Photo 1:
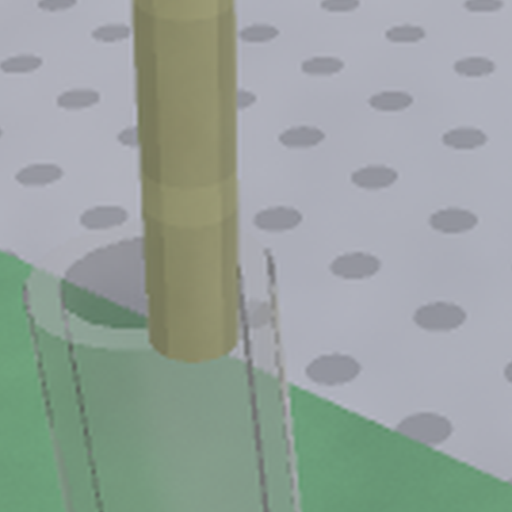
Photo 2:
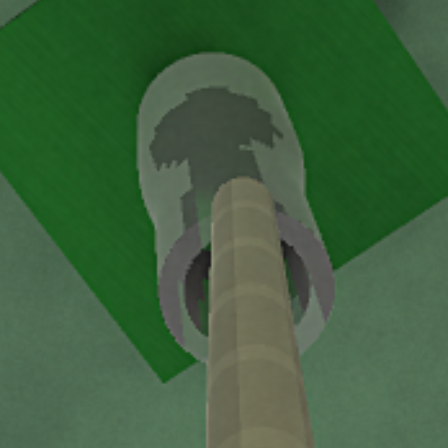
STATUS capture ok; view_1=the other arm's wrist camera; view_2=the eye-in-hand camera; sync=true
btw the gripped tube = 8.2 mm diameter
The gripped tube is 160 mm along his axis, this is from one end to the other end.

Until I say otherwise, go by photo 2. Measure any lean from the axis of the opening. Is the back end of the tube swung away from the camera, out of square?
No

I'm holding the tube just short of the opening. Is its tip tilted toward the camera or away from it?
Away from the camera.

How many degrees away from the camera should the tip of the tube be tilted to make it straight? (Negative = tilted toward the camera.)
-6°

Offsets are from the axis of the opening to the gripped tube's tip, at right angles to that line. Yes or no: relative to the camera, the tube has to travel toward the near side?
No

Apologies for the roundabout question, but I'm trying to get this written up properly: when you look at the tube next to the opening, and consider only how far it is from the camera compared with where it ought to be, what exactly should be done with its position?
Move it farther from the camera

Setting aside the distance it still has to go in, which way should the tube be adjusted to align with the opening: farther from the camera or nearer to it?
Farther

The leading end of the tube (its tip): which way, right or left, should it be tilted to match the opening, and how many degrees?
Left, 2°

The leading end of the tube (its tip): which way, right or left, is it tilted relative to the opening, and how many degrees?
Right, 2°

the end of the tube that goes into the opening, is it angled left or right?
right
